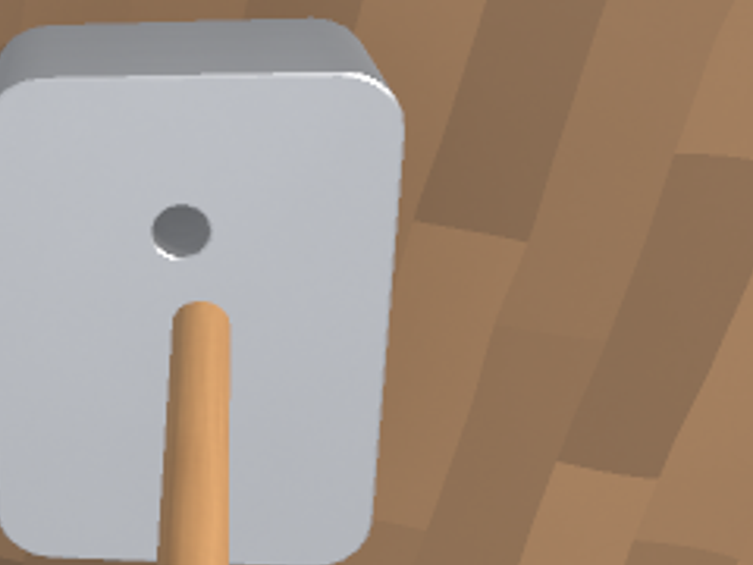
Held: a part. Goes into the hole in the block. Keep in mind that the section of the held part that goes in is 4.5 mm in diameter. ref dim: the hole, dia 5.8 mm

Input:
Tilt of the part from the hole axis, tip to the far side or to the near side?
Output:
near side

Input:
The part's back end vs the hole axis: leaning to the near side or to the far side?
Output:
far side

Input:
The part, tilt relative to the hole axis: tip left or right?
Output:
right

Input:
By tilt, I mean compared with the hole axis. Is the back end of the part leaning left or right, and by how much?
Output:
Left, 6°

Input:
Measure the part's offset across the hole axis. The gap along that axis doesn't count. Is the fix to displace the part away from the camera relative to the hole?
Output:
Yes

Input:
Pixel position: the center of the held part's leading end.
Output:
(201, 322)

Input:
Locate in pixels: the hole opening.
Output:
(181, 232)

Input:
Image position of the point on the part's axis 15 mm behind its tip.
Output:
(196, 441)

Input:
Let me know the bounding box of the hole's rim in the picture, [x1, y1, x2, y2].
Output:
[152, 206, 210, 258]

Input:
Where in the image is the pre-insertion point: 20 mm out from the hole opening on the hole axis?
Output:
(194, 322)

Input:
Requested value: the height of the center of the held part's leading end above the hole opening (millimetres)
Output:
31.8

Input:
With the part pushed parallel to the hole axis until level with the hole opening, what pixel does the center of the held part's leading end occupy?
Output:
(178, 176)

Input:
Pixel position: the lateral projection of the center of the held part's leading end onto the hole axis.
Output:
(203, 389)

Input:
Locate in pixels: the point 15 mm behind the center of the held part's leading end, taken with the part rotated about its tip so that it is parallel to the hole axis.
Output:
(216, 421)
